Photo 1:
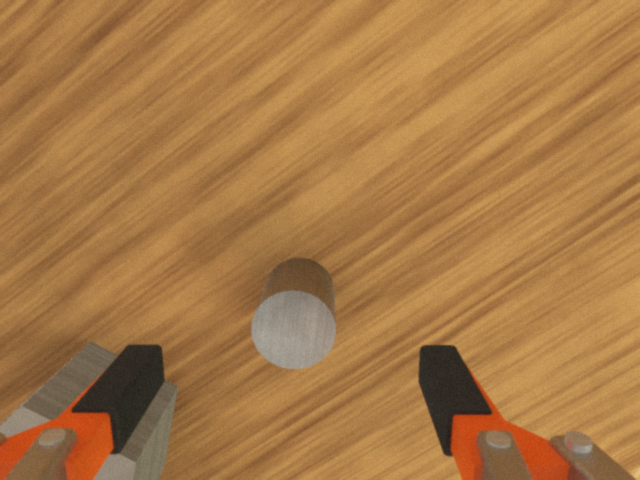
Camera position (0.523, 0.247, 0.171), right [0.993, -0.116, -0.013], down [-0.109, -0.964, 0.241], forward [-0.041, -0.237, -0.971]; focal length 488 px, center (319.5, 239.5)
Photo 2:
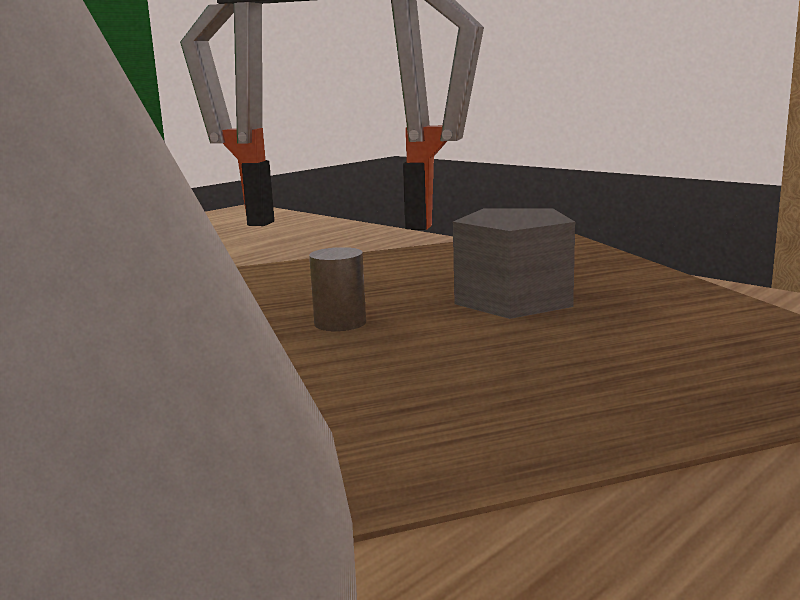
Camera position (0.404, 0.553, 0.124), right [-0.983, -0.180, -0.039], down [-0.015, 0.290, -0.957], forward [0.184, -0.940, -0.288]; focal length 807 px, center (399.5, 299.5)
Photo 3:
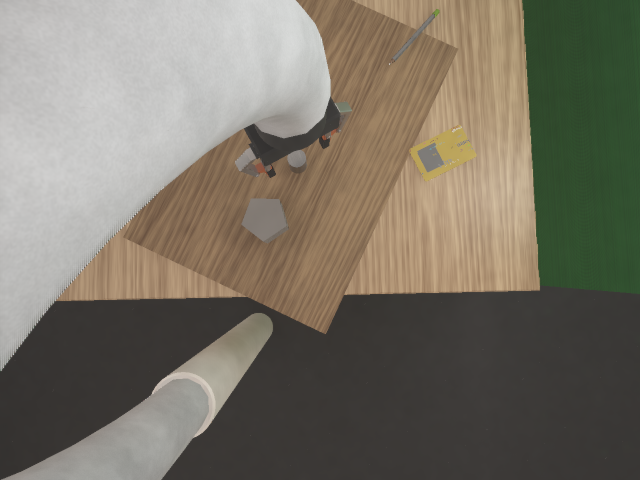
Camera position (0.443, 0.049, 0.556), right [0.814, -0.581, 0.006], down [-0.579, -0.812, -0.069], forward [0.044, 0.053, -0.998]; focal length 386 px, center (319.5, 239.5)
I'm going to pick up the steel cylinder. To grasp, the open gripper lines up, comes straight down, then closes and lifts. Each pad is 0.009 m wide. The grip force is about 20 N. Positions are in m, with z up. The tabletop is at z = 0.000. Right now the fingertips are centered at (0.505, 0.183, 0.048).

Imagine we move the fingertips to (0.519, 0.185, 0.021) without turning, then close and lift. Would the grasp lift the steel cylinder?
Yes.

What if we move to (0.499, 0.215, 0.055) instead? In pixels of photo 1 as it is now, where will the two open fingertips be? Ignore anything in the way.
(107, 262) and (392, 262)

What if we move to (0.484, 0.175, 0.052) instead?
(89, 403) and (345, 404)
